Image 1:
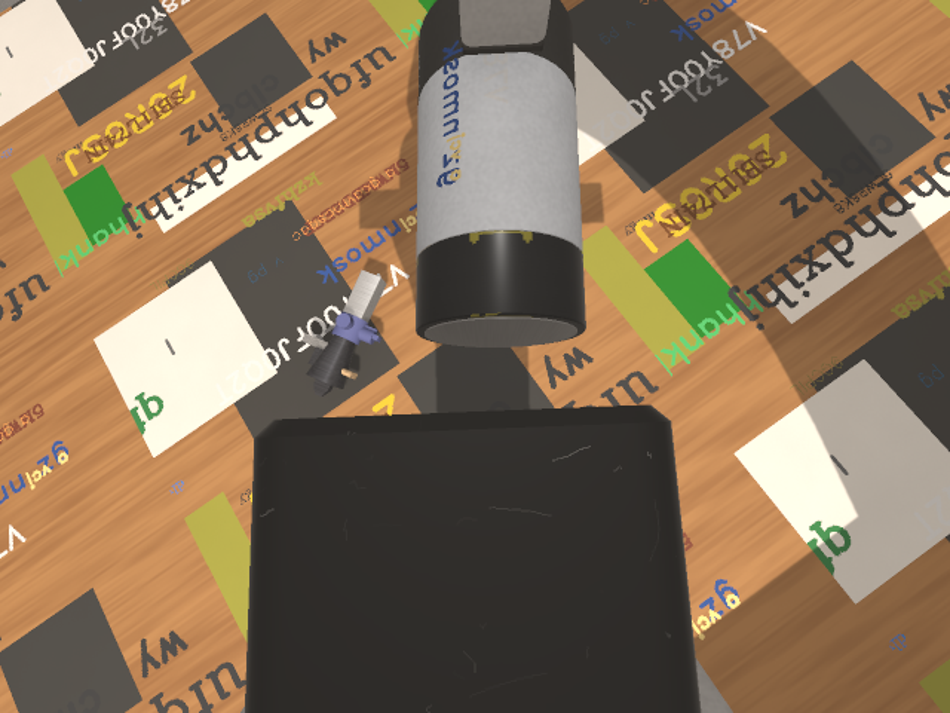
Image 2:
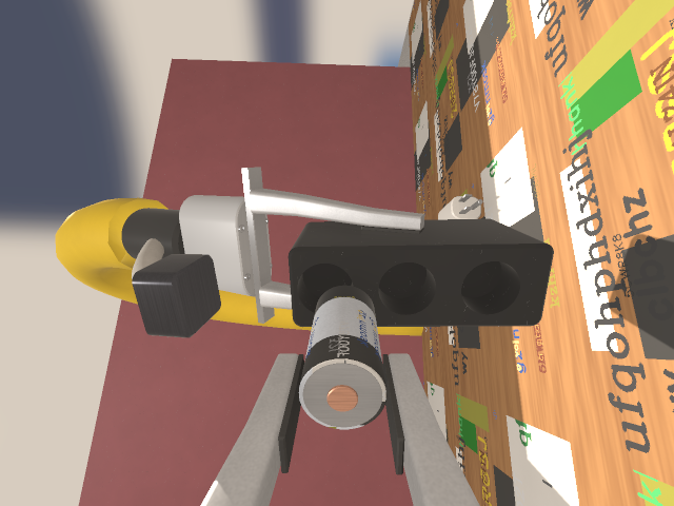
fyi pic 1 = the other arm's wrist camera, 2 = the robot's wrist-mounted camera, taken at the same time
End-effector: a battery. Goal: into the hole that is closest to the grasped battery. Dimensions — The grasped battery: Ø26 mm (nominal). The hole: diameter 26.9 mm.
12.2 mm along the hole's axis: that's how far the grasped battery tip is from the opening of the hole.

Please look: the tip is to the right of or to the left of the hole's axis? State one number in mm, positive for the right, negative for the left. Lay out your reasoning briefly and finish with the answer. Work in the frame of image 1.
Tip at (500, 335), hole at (467, 414)
Gap along the axis ≈ 12.2 mm
Pushed straight in, it lands at (503, 414)
Its miss has a component of 36.2 px to the right
Scale that way ≈ 7.11 px/mm
Offset = 36.2 / 7.11 = 5.1 mm
Answer: 5.1

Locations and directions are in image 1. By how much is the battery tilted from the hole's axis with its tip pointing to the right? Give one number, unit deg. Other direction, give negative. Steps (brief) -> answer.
Tip at (500, 335)
30 mm back along its center line: (497, 156)
If it were straight, that would be at (491, 157)
The difference has a component of 5.6 px to the right
At about 6.07 px/mm, that's 5.6 / 6.07 = 0.9 mm
Its rear end leans asin(0.9 / 30) = 2° that way, so its tip points to the left
Answer: -2

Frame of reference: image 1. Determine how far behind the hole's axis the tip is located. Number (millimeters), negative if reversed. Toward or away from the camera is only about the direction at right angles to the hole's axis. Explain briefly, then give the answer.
Image 1: tip at (500, 335), hole at (467, 414)
Image 2: tip at (345, 311), hole at (325, 290)
Let g be the gap along the axis, d the offset away from image 1's camera, and s the offset to the right in image 1
s ≈ 5.1 mm
In image 1 it looks 12.0 mm out along the axis: 1.0 g - 0.02 d = 12.0
In image 2 it looks 10.2 mm across the axis (right is positive): 0.98 d + 0.19 s = 10.2
Solving: g = 12.2 mm, d = 9.4 mm
Answer: 9.4
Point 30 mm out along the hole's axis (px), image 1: (459, 199)
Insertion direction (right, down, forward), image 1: [0.04, 0.99, -0.15]
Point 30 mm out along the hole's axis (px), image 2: (320, 321)
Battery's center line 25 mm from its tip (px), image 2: (344, 345)
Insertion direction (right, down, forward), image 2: [0.03, -0.29, 0.96]
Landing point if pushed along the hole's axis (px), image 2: (345, 299)

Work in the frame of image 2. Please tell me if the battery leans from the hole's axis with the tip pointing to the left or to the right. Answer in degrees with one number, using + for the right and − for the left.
0
